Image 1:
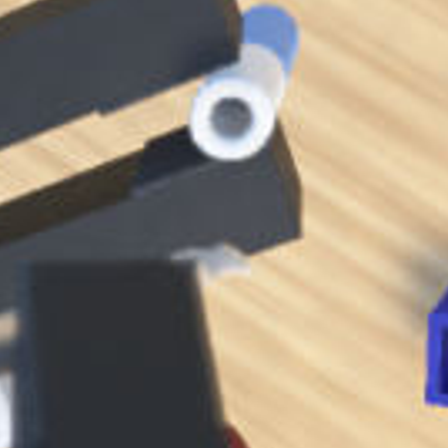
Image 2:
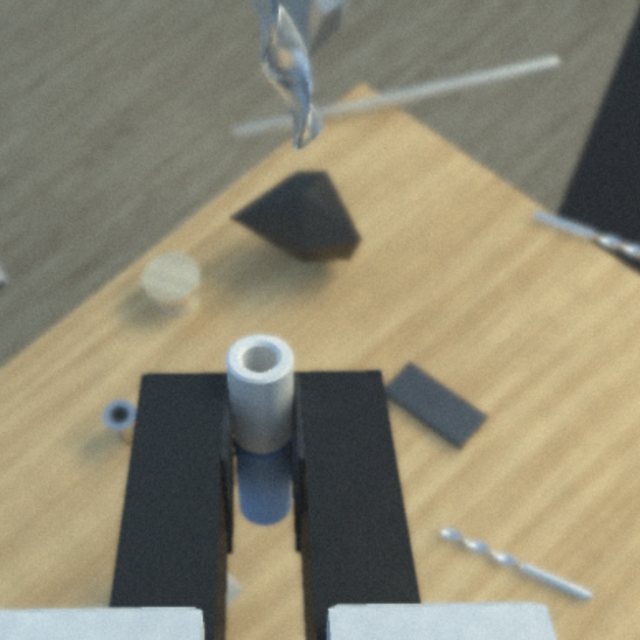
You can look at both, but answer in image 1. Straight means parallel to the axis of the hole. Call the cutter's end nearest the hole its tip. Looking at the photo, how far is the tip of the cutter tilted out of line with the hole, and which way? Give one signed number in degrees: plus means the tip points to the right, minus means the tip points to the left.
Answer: 22°
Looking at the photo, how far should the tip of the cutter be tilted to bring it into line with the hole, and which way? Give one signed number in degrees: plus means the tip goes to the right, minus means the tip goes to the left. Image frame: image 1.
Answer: -22°
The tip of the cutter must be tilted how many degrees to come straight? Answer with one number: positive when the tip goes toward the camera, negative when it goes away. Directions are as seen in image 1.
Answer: +3°
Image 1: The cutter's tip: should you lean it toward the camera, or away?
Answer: toward
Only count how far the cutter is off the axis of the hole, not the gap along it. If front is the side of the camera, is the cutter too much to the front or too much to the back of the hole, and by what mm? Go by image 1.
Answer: Too much to the back, 3 mm.
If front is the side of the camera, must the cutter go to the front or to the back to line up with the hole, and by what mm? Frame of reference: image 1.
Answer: To the front, 3 mm.
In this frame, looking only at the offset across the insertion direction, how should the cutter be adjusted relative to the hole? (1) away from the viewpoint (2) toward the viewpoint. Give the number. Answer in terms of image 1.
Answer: 2
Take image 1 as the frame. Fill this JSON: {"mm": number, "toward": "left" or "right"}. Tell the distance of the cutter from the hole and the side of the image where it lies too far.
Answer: {"mm": 5, "toward": "right"}
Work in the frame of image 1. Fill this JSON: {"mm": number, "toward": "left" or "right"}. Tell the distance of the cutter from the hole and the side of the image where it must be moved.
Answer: {"mm": 5, "toward": "left"}
